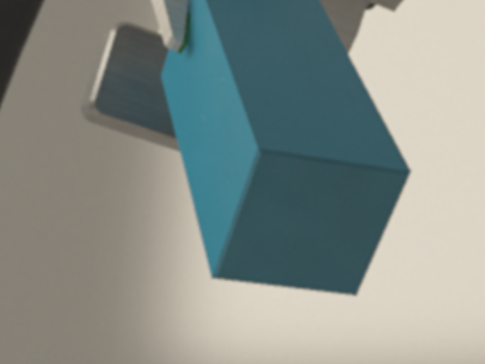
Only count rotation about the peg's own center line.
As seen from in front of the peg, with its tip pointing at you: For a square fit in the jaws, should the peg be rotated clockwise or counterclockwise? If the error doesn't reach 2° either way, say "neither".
clockwise
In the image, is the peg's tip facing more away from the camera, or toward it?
toward
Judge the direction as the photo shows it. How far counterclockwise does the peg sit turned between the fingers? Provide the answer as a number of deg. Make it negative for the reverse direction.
9
